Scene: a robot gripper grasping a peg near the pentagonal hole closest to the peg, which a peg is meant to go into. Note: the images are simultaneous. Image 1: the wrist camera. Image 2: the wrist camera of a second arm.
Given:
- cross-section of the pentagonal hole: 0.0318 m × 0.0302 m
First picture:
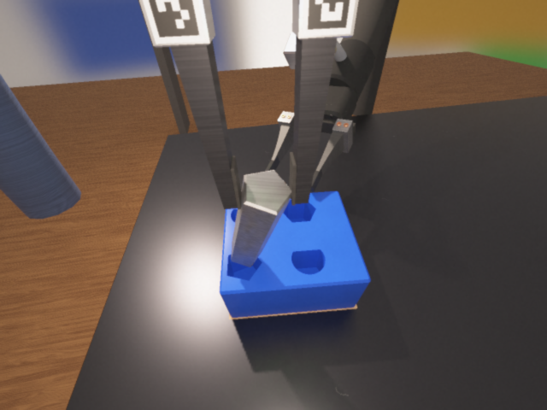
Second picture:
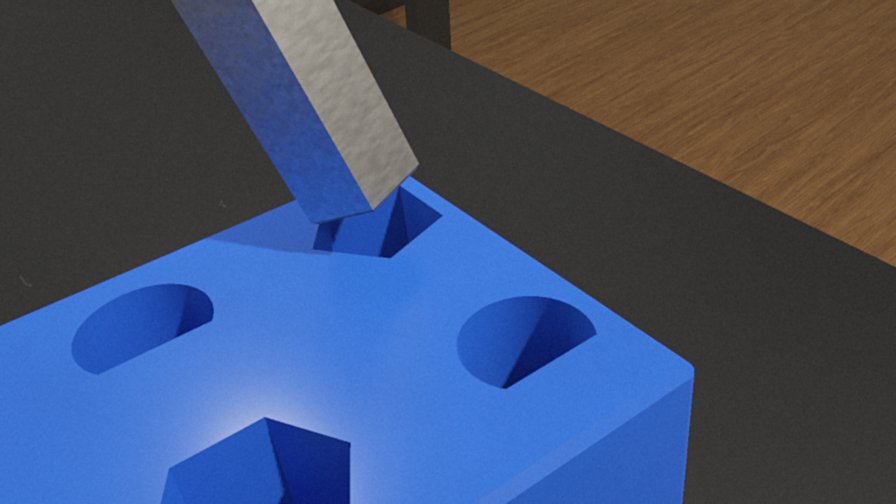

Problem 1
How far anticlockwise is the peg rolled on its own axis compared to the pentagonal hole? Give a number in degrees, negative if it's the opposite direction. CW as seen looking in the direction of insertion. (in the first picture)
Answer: 0
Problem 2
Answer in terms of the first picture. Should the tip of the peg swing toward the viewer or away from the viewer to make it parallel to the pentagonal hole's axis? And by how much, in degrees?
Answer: Toward, 16 degrees
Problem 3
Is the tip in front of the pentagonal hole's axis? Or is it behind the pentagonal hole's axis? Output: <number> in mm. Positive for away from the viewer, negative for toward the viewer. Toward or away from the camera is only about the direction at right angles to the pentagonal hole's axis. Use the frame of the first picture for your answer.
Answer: +3.8
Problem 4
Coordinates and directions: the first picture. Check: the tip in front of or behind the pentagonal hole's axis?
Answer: Behind
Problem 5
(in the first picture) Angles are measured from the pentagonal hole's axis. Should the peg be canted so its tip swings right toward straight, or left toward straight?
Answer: Right
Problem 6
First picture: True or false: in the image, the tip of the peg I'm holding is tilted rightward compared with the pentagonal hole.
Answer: False
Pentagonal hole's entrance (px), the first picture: (243, 263)
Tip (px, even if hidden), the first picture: (245, 251)
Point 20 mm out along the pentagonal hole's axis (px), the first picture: (240, 251)
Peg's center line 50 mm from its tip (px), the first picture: (253, 228)
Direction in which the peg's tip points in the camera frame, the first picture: [-0.21, 0.49, 0.85]
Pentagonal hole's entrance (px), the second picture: (373, 221)
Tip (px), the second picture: (364, 190)
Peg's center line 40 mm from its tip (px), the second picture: (271, 30)
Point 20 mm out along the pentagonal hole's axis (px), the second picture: (359, 147)
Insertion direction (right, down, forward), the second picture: [0.11, 0.81, 0.58]
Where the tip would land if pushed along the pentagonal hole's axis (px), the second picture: (372, 234)
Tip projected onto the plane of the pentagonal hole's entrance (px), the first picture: (246, 259)
